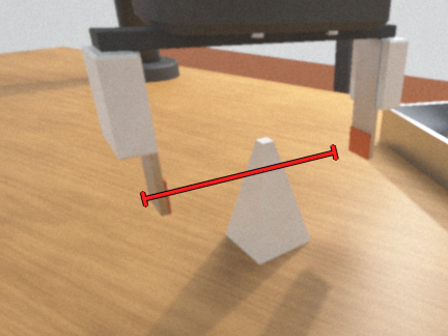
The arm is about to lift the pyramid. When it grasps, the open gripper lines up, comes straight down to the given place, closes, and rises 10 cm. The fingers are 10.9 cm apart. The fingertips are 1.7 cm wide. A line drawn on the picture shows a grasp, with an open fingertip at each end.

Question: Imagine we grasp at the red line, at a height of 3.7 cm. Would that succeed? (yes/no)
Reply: yes
